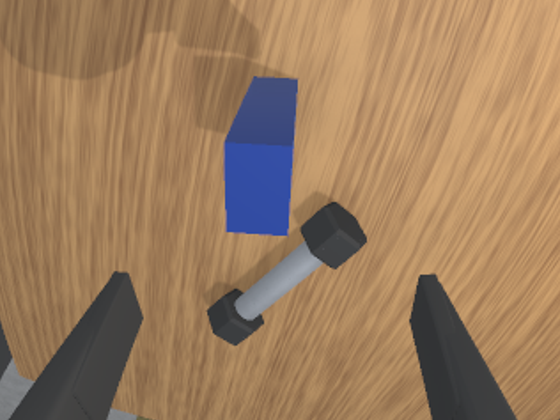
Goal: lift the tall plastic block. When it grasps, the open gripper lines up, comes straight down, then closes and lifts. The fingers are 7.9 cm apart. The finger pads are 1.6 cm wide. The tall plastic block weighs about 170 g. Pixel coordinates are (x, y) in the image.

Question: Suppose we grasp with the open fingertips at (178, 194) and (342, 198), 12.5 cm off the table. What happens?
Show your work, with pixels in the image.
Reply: Way in: clear.
Between the pads: nothing. They close 0.4 cm short of it.
Answer: The fingers miss it, and close on air.
